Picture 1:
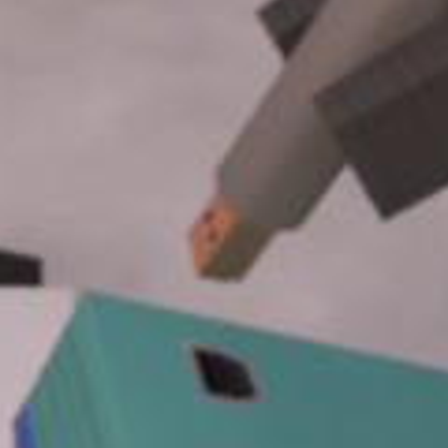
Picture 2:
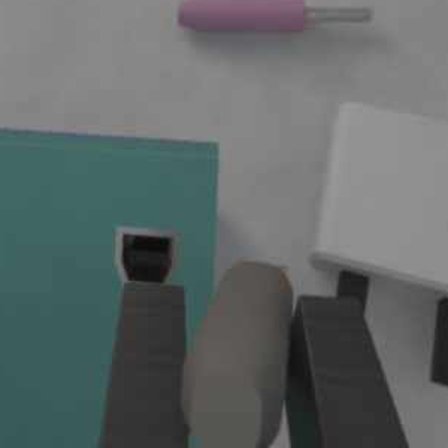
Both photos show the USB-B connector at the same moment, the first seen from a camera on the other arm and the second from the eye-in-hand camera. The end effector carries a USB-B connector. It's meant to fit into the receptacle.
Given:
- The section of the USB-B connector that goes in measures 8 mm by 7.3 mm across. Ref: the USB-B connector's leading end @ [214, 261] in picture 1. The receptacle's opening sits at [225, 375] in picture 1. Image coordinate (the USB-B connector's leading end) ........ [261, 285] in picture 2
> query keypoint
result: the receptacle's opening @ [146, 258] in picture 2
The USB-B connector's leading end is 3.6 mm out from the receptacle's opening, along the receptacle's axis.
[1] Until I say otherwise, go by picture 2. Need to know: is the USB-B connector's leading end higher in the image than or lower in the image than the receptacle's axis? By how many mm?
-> Lower, 3 mm
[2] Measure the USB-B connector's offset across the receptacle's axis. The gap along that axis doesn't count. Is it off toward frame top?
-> No
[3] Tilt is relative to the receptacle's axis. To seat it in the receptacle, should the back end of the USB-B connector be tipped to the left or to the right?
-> right
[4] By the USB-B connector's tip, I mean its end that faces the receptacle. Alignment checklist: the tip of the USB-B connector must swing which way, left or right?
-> left
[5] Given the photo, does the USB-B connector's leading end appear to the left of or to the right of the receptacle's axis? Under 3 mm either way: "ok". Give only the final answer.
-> Right
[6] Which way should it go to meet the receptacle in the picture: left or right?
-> Left
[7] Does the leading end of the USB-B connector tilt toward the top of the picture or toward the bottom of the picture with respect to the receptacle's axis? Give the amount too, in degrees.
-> Down, 1°
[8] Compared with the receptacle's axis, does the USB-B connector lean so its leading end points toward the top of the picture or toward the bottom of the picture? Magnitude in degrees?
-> Down, 1°
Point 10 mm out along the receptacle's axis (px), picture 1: [261, 319]
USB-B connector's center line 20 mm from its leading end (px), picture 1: [288, 155]
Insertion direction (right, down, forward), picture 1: [-0.43, 0.65, 0.62]
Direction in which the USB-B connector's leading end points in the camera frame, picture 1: [-0.44, 0.56, 0.70]
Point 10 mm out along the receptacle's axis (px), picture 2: [141, 274]
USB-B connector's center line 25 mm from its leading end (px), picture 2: [248, 332]
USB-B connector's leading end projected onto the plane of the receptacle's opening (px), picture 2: [260, 279]
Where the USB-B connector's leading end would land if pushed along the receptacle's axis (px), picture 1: [202, 281]
